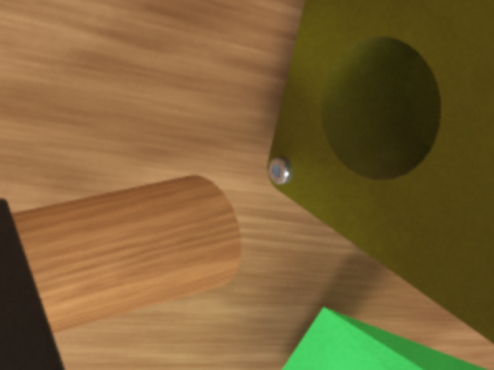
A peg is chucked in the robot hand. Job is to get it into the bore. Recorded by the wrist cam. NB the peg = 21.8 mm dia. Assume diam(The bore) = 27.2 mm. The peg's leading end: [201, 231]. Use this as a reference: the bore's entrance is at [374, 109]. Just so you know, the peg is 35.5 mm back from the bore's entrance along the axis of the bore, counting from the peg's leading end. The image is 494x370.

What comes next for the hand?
Swing the peg's back end 4° further from the camera, pivoting on its leading end. Move the peg 0.0164 m toward the top of the picture and 0.0095 m nearer to the camera. Then push it straight in.
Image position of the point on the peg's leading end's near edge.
[239, 227]
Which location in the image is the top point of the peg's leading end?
[189, 175]
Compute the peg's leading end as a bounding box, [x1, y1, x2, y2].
[167, 175, 241, 287]
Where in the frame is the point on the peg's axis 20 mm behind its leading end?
[109, 253]
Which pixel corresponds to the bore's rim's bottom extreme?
[388, 179]
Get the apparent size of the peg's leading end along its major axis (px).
115 px
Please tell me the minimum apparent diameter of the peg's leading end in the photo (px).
69 px
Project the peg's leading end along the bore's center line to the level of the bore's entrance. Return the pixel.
[353, 198]
